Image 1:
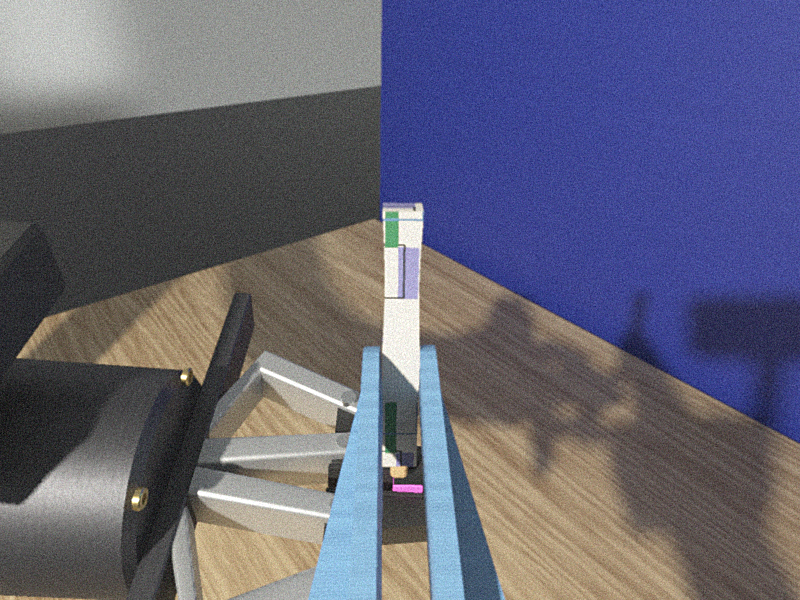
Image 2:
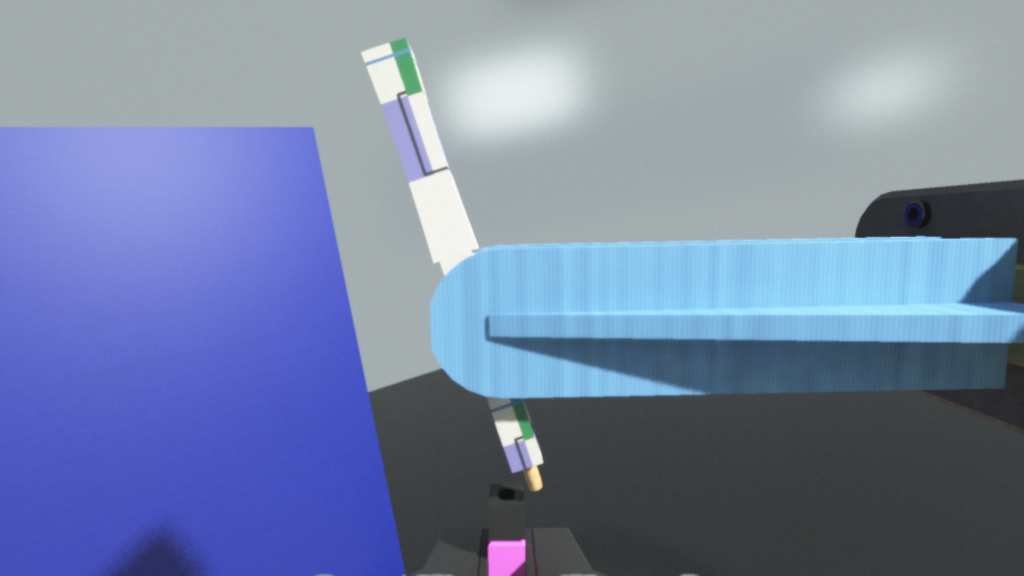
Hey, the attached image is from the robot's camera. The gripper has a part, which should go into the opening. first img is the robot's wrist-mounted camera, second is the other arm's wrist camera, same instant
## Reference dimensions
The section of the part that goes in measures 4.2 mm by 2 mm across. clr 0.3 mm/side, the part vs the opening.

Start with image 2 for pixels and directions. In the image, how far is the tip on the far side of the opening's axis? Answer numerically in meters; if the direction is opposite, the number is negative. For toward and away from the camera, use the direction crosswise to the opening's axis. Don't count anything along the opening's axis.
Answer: -0.0025
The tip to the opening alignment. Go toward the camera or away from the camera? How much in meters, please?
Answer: 0.0025 m away
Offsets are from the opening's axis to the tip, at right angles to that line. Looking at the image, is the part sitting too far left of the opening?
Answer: No
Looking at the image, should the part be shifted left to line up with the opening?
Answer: Yes
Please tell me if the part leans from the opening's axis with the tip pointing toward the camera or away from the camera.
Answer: Away
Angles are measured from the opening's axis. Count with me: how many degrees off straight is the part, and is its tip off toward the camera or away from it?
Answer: 2 degrees, away from the camera.
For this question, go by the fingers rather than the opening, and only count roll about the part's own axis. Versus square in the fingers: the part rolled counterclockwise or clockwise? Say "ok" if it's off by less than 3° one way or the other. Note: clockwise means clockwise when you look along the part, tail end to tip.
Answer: ok
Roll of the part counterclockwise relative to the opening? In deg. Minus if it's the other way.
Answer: 1
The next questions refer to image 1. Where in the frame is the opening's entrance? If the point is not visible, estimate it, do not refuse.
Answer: (409, 464)
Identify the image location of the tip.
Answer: (399, 474)
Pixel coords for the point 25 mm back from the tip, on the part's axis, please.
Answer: (400, 389)
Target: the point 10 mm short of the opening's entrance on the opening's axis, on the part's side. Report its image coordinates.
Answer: (410, 442)
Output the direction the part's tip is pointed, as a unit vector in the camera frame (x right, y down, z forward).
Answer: [-0.01, 0.91, 0.41]
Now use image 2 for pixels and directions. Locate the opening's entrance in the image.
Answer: (506, 493)
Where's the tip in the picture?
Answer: (535, 485)
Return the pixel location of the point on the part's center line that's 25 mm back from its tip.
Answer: (483, 333)
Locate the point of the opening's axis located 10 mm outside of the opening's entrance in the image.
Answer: (506, 432)
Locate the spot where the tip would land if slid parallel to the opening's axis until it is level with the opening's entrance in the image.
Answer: (535, 500)
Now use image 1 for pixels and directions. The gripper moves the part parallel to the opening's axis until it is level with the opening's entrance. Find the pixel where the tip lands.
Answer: (398, 479)
